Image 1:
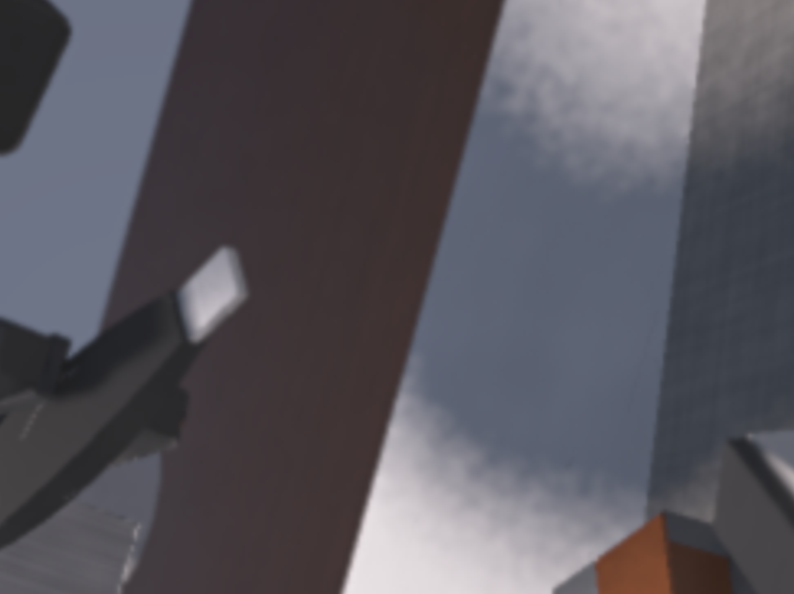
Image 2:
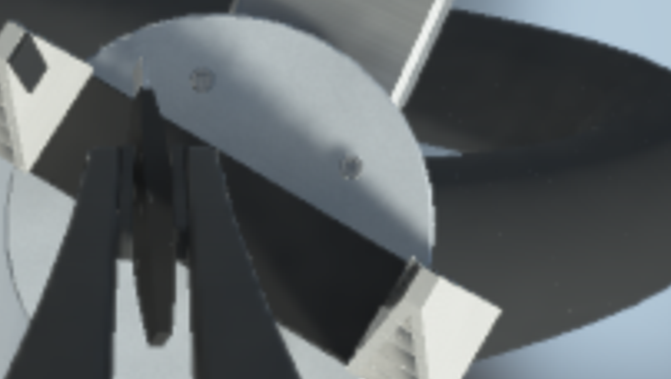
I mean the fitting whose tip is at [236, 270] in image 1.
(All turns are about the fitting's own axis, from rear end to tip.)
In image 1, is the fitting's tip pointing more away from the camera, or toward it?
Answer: Toward

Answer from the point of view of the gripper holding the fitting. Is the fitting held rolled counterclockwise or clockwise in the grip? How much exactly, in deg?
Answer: Clockwise, 18°
